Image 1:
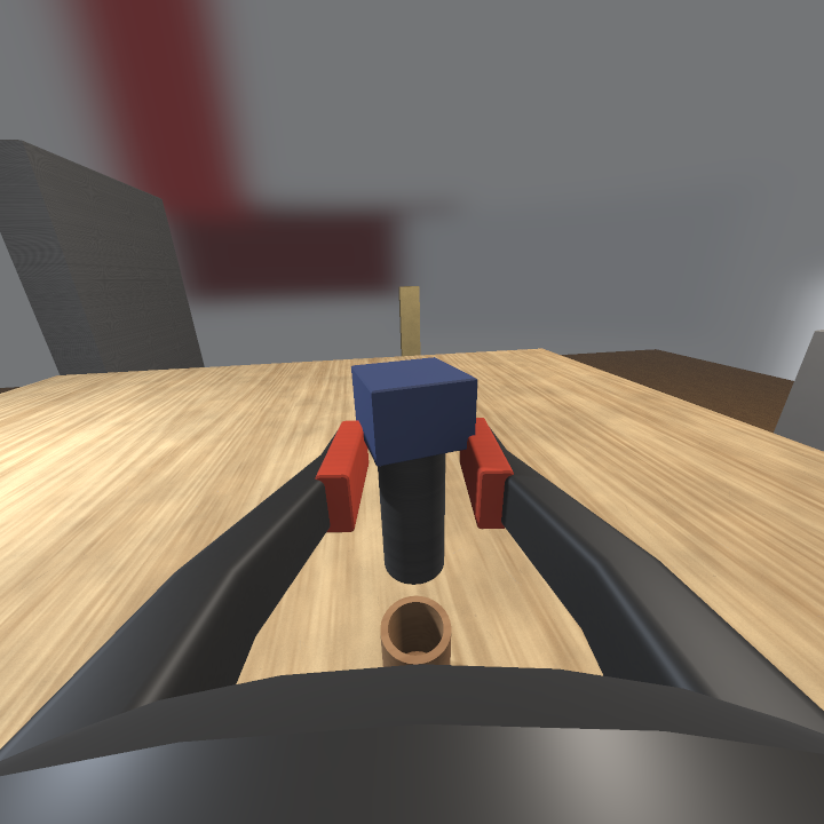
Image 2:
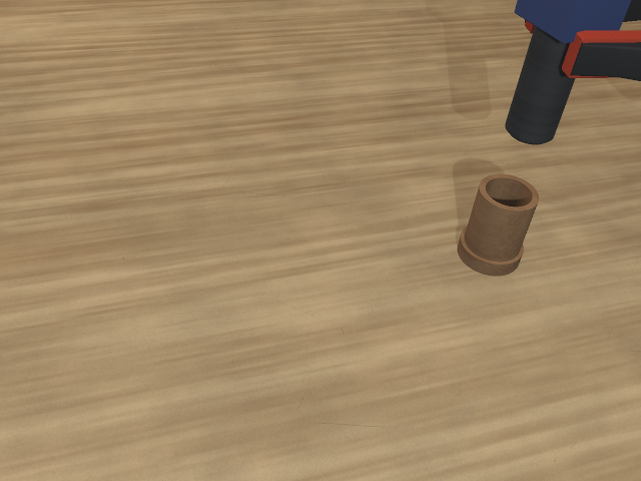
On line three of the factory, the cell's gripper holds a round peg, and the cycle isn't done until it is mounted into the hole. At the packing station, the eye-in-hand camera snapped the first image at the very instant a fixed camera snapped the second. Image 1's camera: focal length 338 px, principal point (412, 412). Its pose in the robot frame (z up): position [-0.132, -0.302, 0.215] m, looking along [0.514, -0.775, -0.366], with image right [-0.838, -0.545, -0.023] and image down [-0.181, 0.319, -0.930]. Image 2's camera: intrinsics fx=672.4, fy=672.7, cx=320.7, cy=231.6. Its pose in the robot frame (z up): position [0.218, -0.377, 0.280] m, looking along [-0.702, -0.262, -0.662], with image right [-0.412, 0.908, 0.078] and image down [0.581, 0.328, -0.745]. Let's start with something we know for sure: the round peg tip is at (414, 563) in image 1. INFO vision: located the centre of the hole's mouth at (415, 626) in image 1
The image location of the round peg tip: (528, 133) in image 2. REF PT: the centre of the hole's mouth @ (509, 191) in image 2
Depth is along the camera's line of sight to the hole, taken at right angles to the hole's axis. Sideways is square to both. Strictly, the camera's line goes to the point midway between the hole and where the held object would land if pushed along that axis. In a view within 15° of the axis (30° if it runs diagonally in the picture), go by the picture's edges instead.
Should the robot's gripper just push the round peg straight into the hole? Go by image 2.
Yes. It's lined up and straight, so slide it straight in.
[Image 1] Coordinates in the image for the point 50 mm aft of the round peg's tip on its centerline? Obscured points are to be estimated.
(411, 450)
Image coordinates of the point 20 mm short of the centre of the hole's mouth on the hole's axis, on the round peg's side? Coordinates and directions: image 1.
(414, 592)
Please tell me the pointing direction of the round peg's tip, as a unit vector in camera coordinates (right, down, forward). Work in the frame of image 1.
[0.02, 0.93, 0.37]
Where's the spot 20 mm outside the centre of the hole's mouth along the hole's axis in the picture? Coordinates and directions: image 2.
(519, 160)
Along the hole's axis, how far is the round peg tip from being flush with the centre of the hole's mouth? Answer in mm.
36 mm
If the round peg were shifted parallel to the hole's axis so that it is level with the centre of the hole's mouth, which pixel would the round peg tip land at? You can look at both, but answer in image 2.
(508, 191)
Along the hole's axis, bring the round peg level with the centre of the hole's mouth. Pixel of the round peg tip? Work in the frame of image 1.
(416, 626)
